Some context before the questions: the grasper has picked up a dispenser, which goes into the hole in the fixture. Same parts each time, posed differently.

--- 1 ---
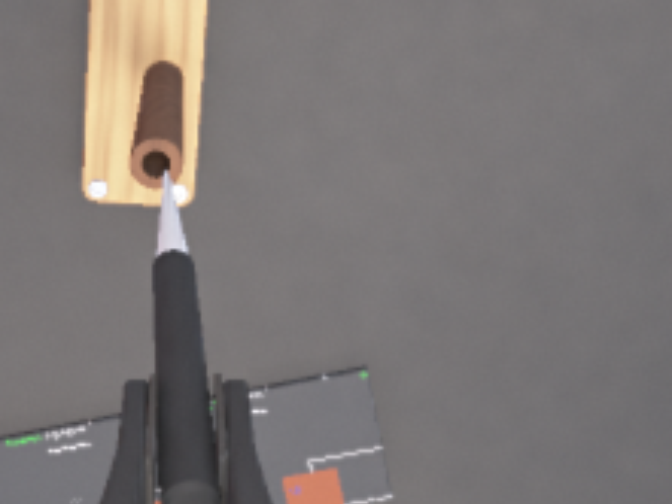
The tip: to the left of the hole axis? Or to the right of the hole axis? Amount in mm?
2.8 mm right
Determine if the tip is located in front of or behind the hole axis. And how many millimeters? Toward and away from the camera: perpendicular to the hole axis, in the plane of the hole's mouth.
0.4 mm in front
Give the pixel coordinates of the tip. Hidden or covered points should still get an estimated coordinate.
[166, 173]

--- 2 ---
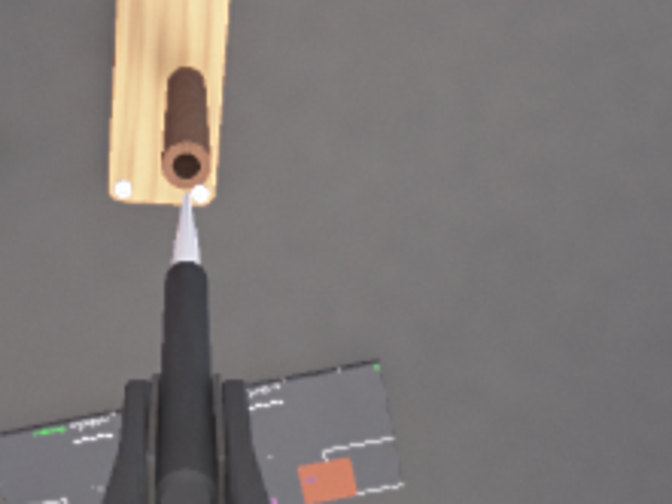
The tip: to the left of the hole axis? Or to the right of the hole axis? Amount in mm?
0.0 mm
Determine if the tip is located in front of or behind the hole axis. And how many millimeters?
0.0 mm
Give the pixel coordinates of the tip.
[186, 194]

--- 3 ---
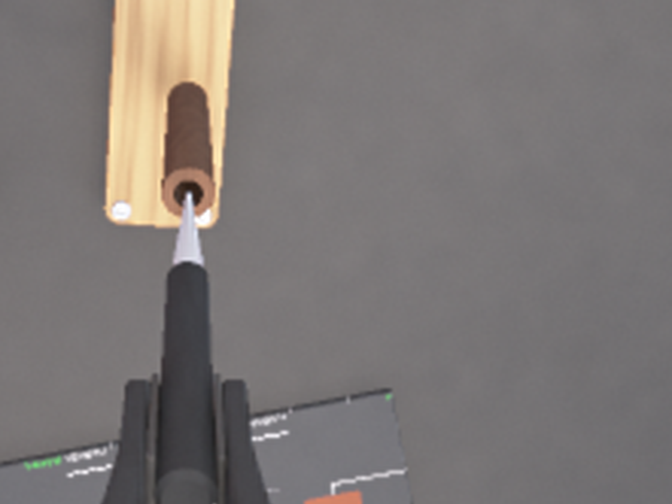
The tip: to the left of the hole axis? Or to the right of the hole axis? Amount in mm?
0.0 mm
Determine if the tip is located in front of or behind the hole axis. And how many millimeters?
0.0 mm
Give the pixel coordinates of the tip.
[188, 195]

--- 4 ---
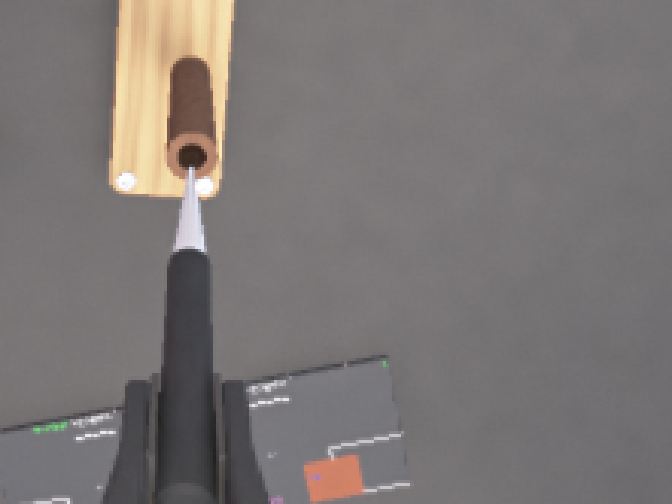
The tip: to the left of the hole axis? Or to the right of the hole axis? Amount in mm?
0.2 mm left
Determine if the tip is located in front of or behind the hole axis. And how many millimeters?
1.6 mm in front
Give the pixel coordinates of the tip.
[191, 170]
